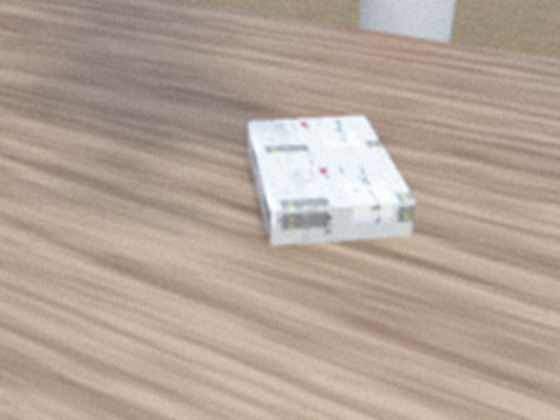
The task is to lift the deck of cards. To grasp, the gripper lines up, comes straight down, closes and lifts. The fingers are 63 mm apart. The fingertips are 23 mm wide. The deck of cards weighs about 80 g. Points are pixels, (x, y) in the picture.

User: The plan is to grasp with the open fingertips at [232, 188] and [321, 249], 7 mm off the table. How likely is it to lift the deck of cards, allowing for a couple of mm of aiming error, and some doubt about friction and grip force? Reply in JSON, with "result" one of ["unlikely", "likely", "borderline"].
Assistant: {"result": "unlikely"}
